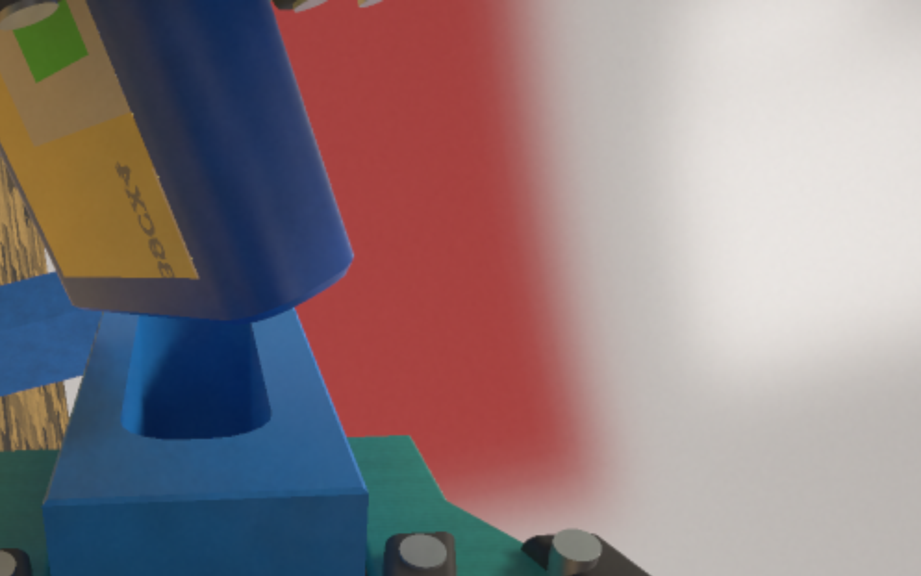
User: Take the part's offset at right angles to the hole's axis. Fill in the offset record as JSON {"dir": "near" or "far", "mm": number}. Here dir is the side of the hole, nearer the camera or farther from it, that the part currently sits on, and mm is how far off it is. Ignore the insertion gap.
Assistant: {"dir": "near", "mm": 4.1}
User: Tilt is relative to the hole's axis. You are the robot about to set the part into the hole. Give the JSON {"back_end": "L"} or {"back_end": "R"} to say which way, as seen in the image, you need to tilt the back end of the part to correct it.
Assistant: {"back_end": "R"}
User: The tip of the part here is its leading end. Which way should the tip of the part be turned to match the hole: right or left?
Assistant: Left
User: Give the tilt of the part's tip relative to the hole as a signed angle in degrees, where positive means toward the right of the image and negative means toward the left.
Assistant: +20°
